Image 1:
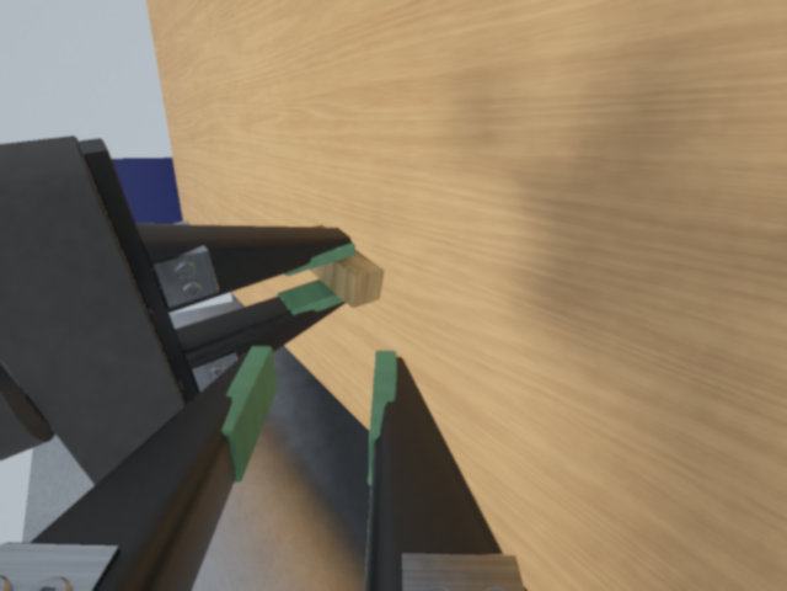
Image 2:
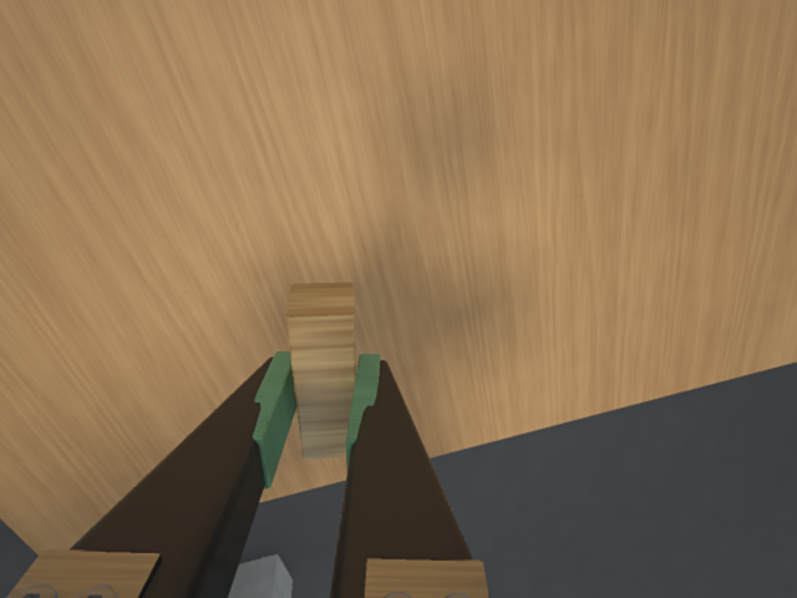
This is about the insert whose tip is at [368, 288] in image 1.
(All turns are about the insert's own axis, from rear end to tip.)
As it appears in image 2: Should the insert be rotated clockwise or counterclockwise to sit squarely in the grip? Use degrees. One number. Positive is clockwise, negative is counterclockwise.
8
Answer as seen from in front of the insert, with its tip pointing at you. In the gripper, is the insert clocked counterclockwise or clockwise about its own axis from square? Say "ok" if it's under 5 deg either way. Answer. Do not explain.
clockwise
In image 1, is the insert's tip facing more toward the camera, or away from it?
toward
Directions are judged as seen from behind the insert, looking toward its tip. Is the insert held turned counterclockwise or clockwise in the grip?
counterclockwise
